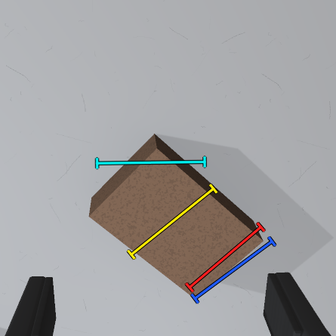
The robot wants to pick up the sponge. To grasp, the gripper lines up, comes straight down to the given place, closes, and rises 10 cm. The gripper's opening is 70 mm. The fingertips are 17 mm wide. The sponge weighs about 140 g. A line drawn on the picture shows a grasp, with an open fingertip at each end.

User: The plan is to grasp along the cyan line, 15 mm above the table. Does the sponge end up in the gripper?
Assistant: No.
